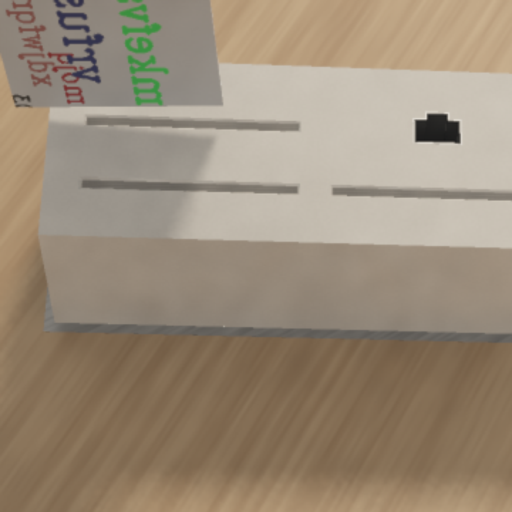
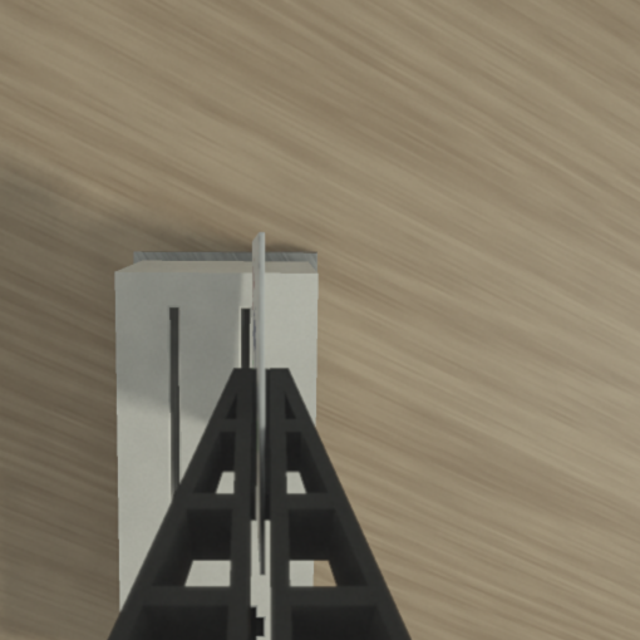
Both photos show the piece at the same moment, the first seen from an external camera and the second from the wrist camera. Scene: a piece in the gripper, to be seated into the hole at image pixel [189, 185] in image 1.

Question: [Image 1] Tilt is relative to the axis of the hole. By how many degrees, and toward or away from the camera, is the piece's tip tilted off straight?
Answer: 2 degrees, toward the camera.
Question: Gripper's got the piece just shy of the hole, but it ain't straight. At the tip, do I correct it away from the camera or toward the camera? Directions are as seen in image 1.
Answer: Away
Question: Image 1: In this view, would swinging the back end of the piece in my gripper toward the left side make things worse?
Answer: Yes
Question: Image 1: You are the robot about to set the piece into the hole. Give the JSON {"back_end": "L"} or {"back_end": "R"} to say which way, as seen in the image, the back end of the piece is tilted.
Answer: {"back_end": "L"}
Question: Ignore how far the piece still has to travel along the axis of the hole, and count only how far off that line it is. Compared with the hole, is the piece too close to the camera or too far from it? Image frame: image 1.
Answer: Too far
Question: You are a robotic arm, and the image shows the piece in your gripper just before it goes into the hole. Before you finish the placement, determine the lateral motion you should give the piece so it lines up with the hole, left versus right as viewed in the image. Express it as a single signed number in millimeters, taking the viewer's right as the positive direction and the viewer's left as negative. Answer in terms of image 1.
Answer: +16.2 mm
